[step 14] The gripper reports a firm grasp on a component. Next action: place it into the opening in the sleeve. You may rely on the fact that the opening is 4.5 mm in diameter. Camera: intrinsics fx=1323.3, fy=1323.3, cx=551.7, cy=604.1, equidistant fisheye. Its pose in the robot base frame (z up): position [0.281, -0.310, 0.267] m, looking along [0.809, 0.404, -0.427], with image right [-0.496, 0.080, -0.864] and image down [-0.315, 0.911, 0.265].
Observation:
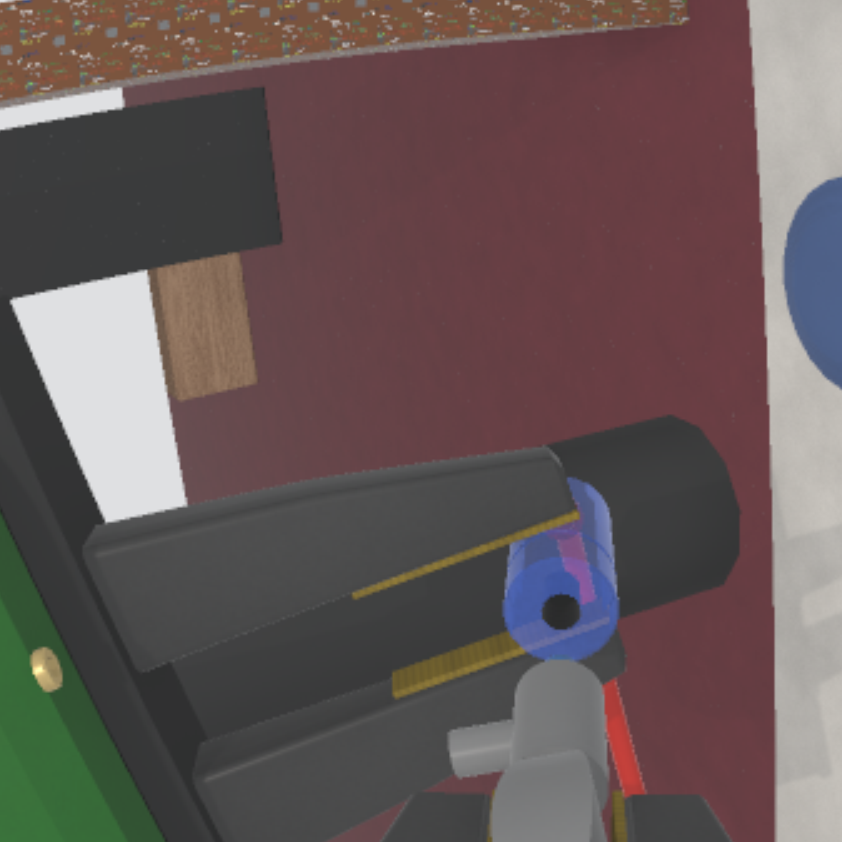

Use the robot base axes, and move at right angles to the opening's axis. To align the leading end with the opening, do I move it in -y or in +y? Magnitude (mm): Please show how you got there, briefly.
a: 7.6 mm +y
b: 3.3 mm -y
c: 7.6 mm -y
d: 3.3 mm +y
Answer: Move right ≈ 0.0 mm, along [-0.50, 0.08, -0.86]
Move away from the camera ≈ -3.3 mm, along [0.03, 1.00, 0.08]
y: 0.0 × 0.08 + -3.3 × 1.0 = -3.3 mm
Final answer: b
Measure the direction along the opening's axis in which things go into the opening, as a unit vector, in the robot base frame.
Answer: [0.86, 0.02, -0.50]
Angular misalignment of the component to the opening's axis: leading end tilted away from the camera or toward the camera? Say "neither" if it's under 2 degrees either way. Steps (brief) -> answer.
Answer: Leading end at [560, 668]
30 mm back along its center line: [557, 815]
If it were straight, that would be at [558, 812]
The difference has a component of 2.7 px away from the camera
At about 9.31 px/mm, that's 2.7 / 9.31 = 0.3 mm
Its rear end leans asin(0.3 / 30) = 1° that way, so its leading end points toward the camera
Final answer: neither
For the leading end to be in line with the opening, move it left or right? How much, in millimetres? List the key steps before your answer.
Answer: Leading end at [560, 668], opening at [561, 612]
Gap along the axis ≈ 8.3 mm
Pushed straight in, it lands at [560, 637]
Its miss has a component of 0.4 px left
Scale that way ≈ 8.62 px/mm
Offset = 0.4 / 8.62 = 0.0 mm
Final answer: 0.0 mm
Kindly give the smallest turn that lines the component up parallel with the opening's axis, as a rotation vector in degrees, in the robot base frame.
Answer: [0, 0, 0]
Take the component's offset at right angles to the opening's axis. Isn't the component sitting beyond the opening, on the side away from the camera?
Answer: Yes
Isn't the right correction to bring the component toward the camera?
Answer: Yes
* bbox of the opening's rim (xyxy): [541, 594, 580, 629]
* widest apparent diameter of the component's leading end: 32 px
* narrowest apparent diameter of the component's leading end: 29 px
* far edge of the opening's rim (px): [560, 629]
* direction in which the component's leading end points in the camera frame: [0.01, -0.40, 0.92]
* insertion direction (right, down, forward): [0.01, -0.39, 0.92]
